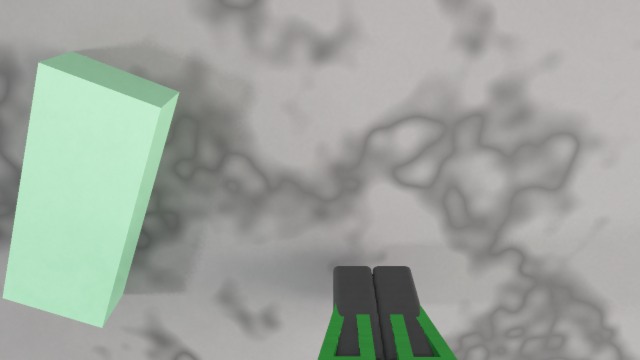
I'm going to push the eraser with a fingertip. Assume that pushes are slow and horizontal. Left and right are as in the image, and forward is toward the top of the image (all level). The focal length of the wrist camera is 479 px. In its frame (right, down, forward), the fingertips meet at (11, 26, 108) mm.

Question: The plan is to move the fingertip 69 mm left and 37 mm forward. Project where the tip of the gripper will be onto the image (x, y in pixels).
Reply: (24, 140)

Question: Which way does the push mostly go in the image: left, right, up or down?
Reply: left

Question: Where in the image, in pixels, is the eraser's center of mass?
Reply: (87, 198)

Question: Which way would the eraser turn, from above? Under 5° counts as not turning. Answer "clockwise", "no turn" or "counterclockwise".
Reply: counterclockwise
